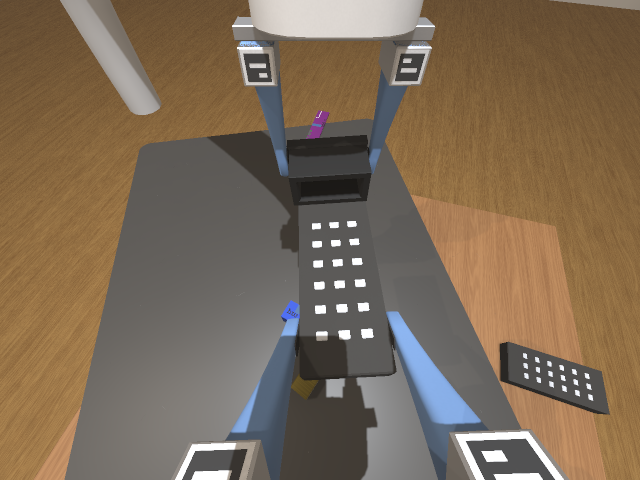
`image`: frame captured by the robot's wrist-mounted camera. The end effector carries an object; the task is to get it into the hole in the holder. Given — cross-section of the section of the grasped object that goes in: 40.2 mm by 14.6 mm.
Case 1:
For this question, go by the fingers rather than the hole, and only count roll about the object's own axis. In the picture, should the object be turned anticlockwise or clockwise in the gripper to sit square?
anticlockwise

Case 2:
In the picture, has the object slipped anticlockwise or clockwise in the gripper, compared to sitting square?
clockwise

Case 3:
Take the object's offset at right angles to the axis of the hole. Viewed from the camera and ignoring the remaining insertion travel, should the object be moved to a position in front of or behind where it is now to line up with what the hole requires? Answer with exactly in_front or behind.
behind

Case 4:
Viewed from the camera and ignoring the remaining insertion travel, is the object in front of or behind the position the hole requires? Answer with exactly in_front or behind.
in_front

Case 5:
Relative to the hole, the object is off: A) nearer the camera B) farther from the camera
A
